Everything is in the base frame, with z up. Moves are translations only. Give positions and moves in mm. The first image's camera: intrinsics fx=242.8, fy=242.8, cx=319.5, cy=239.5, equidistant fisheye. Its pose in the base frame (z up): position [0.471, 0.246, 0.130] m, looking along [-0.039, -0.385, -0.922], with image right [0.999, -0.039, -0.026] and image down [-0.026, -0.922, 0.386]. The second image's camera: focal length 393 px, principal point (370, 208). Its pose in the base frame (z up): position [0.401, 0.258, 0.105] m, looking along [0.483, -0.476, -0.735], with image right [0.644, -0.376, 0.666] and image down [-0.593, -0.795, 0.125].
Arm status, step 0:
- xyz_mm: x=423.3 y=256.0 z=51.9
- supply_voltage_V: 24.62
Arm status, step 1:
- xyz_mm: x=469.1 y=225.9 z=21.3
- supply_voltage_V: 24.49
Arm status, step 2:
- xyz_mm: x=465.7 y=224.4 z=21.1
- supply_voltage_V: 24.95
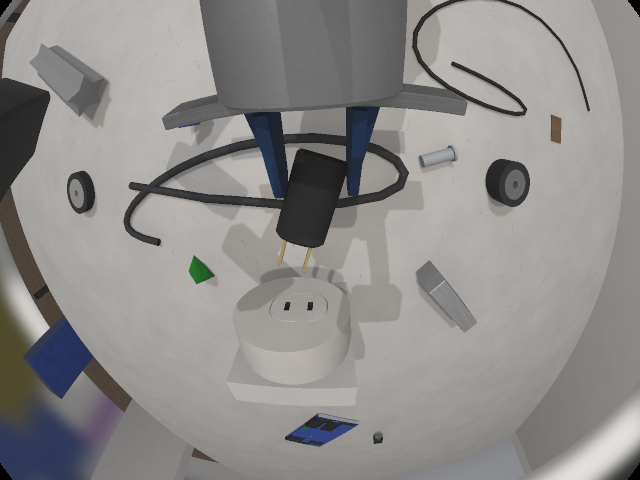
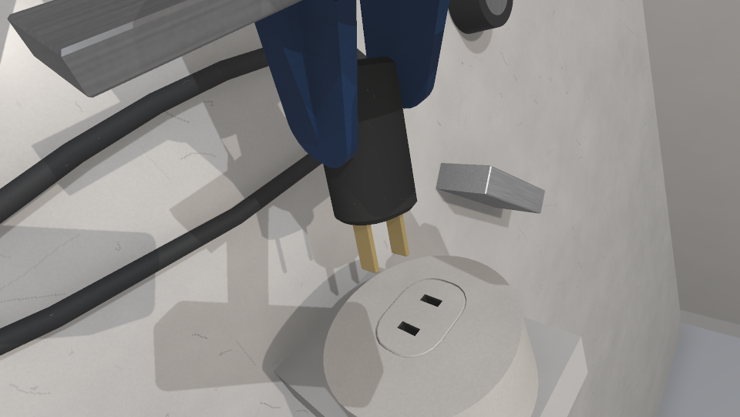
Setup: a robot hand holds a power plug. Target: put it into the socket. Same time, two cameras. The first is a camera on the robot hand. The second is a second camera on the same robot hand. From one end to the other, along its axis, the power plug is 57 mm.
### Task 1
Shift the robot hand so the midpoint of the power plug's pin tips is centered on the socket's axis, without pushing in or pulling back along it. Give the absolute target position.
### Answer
x=467.4 y=224.4 z=23.2

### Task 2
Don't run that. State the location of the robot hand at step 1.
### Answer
x=469.1 y=225.9 z=21.3

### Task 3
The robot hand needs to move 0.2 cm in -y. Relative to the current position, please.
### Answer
x=0.0 y=-2.0 z=0.0
